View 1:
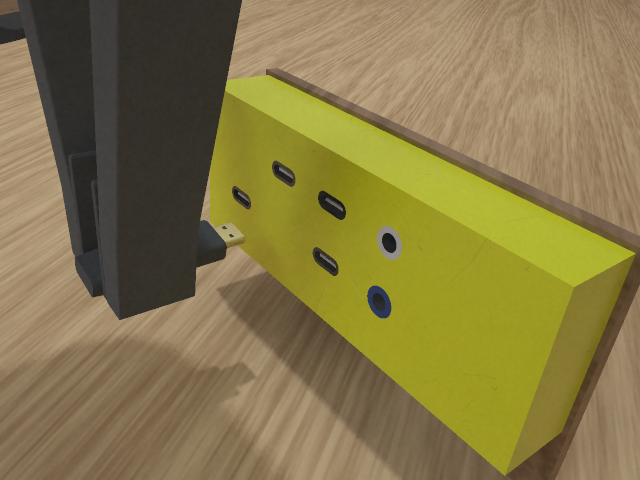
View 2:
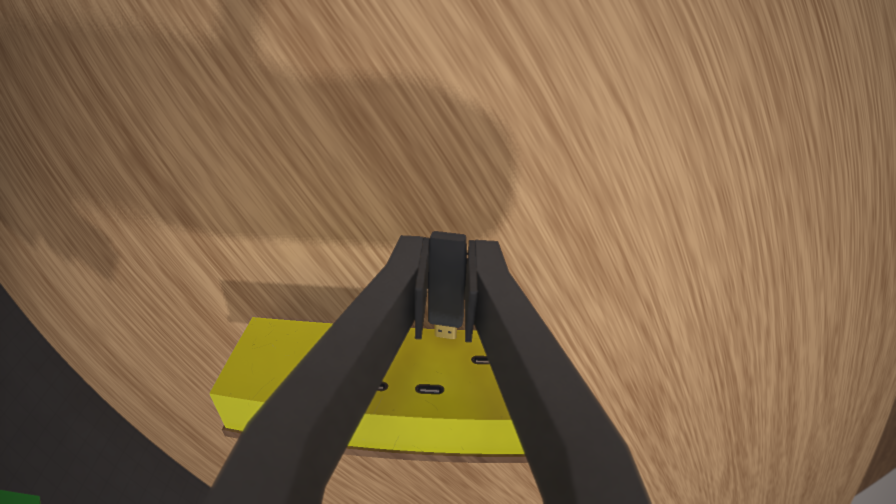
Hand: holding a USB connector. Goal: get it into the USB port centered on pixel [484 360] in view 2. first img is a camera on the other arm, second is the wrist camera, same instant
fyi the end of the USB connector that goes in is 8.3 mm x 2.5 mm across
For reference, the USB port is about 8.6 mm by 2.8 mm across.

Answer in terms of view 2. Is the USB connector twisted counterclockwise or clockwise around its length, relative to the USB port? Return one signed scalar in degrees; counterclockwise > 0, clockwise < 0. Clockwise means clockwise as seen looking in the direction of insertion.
-9.7

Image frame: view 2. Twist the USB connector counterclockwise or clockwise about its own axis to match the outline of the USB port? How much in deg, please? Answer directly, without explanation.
counterclockwise, 9.7 deg

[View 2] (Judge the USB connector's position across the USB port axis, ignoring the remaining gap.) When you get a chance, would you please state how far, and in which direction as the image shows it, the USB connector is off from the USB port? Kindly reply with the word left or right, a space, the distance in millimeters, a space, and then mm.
left 15 mm

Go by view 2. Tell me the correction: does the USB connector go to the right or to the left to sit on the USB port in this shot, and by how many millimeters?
To the right, 15 millimeters

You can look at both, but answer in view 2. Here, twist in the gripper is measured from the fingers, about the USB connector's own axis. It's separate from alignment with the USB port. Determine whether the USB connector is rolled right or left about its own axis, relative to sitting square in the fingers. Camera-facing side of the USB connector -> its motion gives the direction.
left

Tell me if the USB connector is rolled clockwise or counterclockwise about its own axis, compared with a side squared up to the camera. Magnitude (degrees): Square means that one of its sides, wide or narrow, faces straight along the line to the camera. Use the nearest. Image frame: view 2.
clockwise, 10.7 deg
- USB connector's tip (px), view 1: (238, 232)
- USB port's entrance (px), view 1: (241, 197)
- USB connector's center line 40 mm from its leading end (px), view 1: (91, 274)
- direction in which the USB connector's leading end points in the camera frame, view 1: [0.78, -0.26, 0.56]
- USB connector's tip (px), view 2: (445, 336)
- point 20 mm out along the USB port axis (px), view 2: (489, 319)
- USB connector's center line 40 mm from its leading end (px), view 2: (448, 241)
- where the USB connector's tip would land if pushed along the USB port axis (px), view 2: (444, 356)
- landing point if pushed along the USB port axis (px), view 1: (270, 223)

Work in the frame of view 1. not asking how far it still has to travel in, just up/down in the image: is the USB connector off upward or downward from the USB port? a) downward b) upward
a
